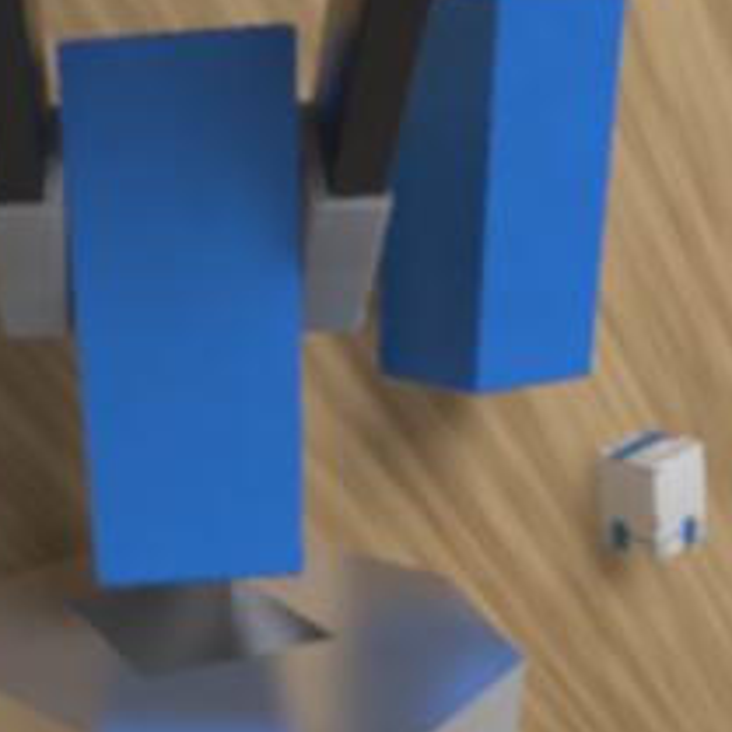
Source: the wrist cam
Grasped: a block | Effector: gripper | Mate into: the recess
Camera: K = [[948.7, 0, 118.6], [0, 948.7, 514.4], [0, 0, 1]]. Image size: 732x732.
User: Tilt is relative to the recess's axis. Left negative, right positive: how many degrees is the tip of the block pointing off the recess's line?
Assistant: 3°
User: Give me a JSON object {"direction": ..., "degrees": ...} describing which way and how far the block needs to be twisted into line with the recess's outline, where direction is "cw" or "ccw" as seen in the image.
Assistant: {"direction": "ccw", "degrees": 24}
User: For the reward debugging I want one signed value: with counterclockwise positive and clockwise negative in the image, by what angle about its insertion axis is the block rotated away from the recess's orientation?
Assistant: -24°
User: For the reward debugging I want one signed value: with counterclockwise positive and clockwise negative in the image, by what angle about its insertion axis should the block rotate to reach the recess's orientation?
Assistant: 24°
